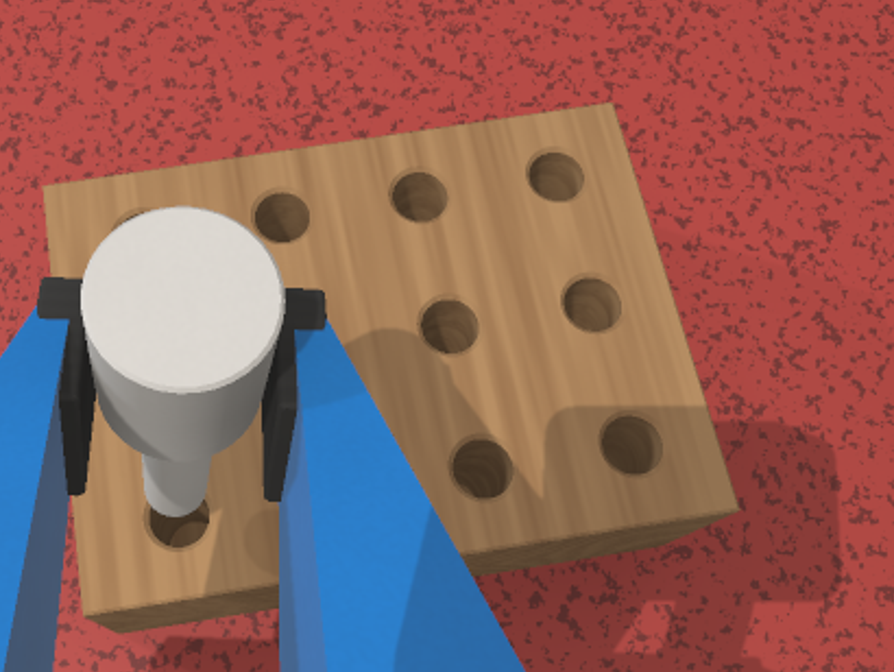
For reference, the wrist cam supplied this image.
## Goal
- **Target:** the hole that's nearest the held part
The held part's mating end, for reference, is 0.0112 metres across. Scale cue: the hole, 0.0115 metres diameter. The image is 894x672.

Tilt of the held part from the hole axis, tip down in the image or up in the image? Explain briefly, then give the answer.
Tip at [175, 486]
50 mm back along its center line: [179, 399]
If it were straight, that would be at [141, 412]
The difference has a component of 14.1 px up in the image
At about 7.07 px/mm, that's 14.1 / 7.07 = 2.0 mm
Its upper end leans asin(2.0 / 50) = 2° that way, so its tip points down in the image
So: Down

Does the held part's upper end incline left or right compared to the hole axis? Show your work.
Tip at [175, 486]
50 mm back along its center line: [179, 399]
If it were straight, that would be at [141, 412]
The difference has a component of 37.2 px right
At about 7.29 px/mm, that's 37.2 / 7.29 = 5.1 mm
Its upper end leans asin(5.1 / 50) = 6° that way, so its tip points left
So: Right

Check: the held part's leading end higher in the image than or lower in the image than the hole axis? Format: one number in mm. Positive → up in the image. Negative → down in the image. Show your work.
Tip at [175, 486], hole at [178, 515]
Gap along the axis ≈ 10.6 mm
Pushed straight in, it lands at [180, 497]
Its miss has a component of 18.0 px up in the image
Scale that way ≈ 5.3 px/mm
Offset = 18.0 / 5.3 = 3.4 mm
So: 3.4

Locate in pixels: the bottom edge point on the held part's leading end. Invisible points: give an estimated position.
[174, 513]

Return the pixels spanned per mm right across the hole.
5.3

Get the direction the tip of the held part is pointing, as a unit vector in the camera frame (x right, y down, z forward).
[-0.08, 0.38, 0.92]

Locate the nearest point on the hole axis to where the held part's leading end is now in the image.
[173, 505]
